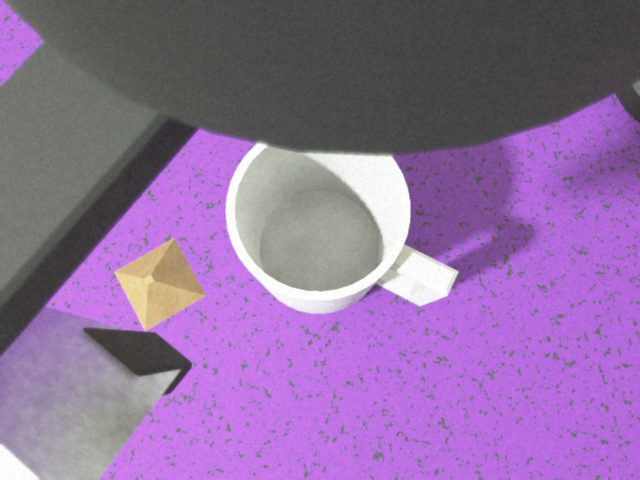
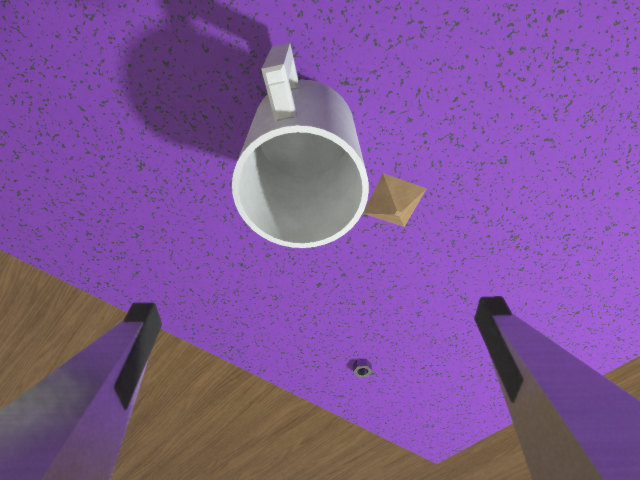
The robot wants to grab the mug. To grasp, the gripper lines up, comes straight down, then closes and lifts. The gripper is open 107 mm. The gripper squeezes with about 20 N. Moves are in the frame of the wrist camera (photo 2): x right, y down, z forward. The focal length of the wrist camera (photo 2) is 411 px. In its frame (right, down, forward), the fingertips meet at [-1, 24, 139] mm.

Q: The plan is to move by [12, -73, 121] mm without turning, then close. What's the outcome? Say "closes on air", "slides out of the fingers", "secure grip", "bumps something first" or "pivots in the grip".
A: bumps something first
